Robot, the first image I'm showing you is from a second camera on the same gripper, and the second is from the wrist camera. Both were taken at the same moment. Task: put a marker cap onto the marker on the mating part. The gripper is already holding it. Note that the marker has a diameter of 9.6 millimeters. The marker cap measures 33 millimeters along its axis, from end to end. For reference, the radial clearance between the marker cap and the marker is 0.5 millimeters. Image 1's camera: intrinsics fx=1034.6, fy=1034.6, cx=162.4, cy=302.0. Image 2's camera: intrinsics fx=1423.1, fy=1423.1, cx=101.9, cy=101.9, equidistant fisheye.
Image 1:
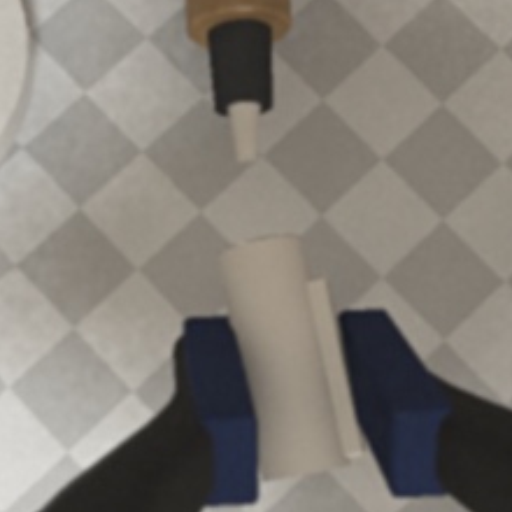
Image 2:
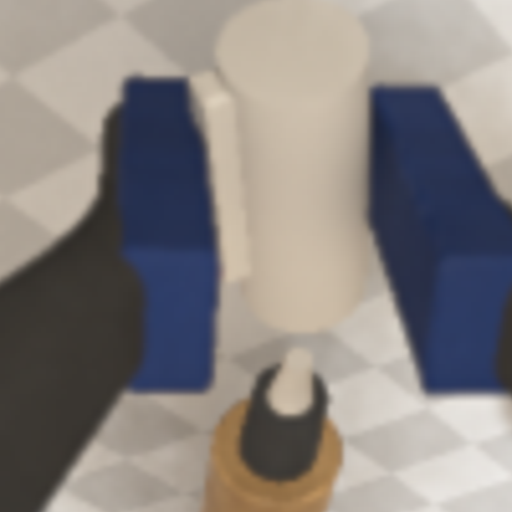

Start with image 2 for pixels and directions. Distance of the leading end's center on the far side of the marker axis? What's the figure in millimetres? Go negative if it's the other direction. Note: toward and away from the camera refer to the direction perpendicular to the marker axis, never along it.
0.8

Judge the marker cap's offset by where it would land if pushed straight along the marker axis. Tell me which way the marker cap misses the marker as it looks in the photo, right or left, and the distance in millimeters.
Left, 1.2 millimeters

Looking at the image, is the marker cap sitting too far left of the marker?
Yes

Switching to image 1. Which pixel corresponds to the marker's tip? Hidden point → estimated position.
[246, 159]

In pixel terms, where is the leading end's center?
[258, 246]

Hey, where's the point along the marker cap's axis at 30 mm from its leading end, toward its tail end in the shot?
[302, 453]

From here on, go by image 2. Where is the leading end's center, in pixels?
[303, 281]

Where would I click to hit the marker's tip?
[299, 359]

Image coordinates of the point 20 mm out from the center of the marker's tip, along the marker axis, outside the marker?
[324, 247]

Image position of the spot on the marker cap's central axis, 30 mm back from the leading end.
[294, 71]

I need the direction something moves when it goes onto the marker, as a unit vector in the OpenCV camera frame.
[-0.01, 0.67, 0.74]

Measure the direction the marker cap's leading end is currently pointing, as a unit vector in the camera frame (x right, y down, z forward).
[0.13, 0.67, 0.73]

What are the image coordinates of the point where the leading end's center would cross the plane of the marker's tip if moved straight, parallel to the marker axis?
[289, 350]

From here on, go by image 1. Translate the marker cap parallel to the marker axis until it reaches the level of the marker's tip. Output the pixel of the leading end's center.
[253, 161]
